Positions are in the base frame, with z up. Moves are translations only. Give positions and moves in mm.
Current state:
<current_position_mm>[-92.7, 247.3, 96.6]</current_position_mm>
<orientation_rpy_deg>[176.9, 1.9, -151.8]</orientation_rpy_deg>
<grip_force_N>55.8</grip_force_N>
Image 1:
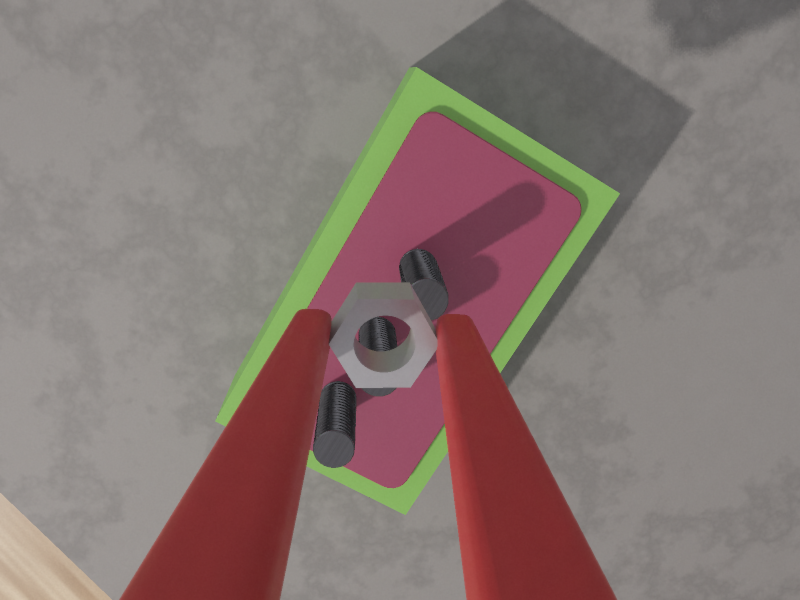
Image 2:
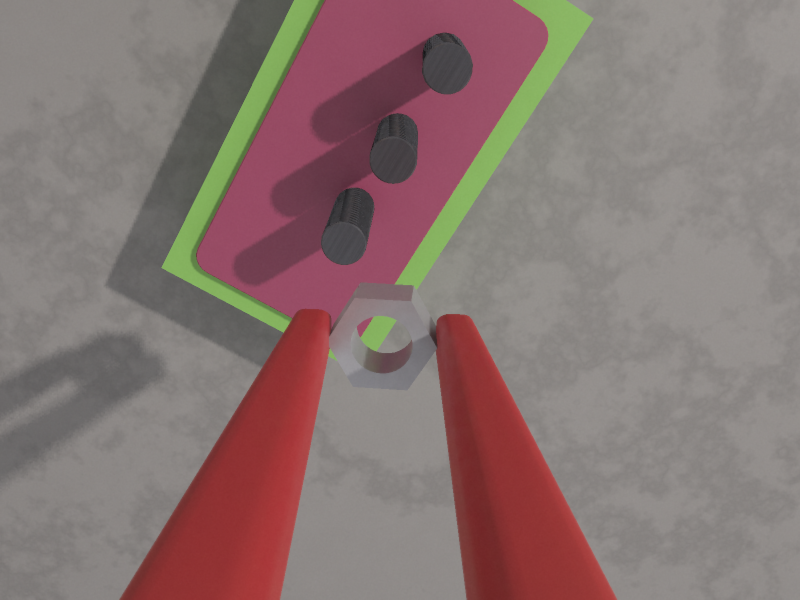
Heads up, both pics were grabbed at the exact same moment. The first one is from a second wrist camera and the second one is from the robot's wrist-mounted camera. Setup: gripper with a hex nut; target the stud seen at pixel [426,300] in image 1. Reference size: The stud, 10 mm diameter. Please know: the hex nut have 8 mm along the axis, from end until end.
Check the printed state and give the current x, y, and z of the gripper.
[-92.7, 247.3, 96.6]
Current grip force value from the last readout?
55.8 N
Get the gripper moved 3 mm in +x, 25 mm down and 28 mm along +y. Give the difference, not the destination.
[3.0, 28.0, -25.0]
